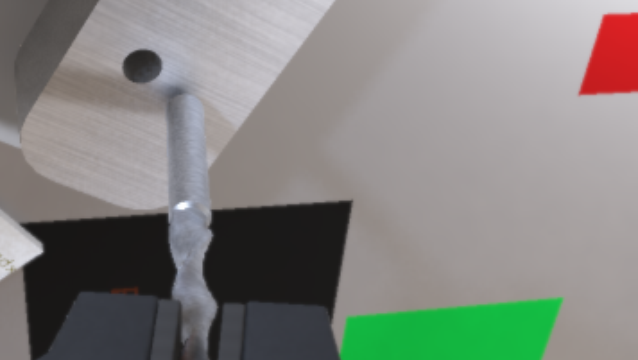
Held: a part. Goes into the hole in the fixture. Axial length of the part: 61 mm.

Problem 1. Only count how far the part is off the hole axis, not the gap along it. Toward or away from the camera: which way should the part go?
Toward the camera
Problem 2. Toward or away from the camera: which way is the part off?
Away from the camera
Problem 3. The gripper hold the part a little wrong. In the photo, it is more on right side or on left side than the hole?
Right side
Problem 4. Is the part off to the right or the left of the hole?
It's off to the right.
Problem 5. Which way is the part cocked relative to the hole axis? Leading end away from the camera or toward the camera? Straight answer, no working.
away
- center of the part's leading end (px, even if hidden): (184,108)
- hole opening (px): (142,66)
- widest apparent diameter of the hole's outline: 40 px
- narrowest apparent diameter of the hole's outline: 34 px
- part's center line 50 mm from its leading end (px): (195,340)
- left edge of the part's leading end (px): (169,111)
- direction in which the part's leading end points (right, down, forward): [-0.08, -0.65, 0.75]
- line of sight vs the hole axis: 34°
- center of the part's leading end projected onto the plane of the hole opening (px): (183,102)
